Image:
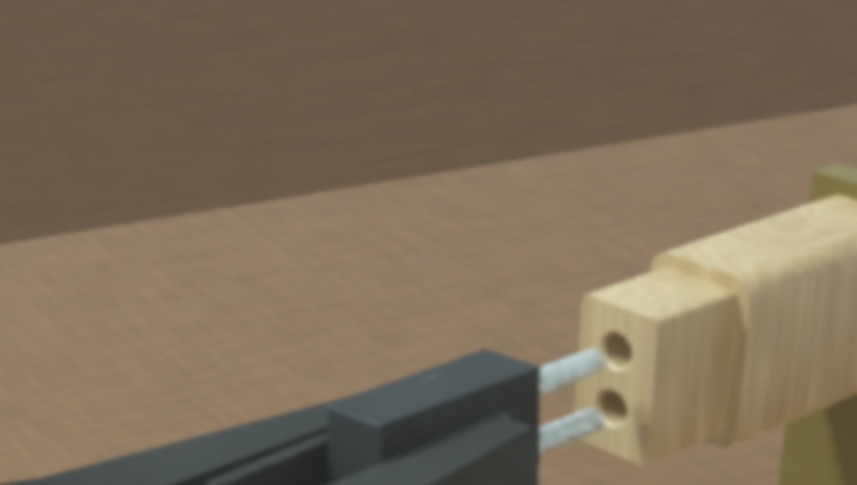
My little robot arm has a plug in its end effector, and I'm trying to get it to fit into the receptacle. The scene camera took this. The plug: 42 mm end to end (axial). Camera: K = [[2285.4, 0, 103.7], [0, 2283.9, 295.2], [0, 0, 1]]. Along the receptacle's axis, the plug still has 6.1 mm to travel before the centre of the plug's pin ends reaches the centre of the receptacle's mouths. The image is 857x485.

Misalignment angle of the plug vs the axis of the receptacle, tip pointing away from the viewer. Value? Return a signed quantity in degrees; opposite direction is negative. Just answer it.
0

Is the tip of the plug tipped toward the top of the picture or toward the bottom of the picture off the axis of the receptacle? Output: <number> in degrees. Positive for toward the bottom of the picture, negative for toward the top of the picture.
0

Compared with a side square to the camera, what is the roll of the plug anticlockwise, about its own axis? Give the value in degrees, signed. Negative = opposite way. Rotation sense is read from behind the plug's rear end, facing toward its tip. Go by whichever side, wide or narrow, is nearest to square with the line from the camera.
-31

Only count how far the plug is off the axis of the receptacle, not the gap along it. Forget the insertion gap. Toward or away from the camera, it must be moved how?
Away from the camera

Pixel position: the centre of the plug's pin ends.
[594, 390]

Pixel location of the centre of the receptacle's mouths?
[613, 380]

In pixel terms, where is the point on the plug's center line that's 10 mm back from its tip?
[541, 410]

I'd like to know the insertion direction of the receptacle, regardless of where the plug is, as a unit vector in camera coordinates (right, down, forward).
[0.79, -0.23, 0.57]

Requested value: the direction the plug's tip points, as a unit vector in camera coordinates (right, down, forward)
[0.79, -0.23, 0.57]

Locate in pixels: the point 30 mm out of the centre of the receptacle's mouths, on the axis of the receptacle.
[451, 440]

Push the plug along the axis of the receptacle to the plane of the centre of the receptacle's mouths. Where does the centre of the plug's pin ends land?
[625, 378]
